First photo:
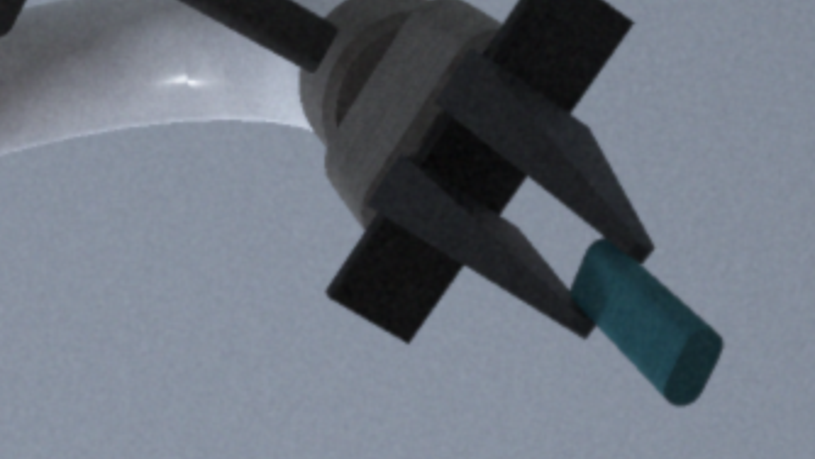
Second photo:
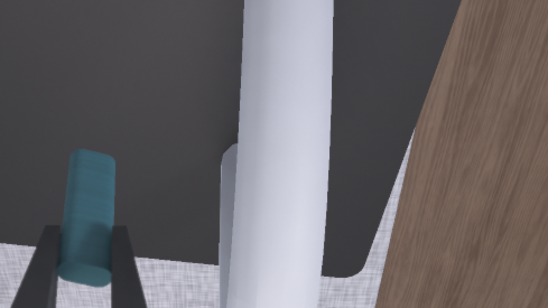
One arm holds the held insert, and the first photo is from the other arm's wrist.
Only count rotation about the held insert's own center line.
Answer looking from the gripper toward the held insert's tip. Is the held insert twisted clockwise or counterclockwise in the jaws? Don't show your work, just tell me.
Clockwise
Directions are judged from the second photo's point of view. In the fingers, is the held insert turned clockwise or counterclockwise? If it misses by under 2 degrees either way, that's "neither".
Clockwise
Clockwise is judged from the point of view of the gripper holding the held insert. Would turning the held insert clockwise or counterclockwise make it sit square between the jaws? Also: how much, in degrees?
15.4 degrees counterclockwise
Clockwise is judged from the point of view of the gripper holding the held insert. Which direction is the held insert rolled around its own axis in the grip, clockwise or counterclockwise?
Clockwise
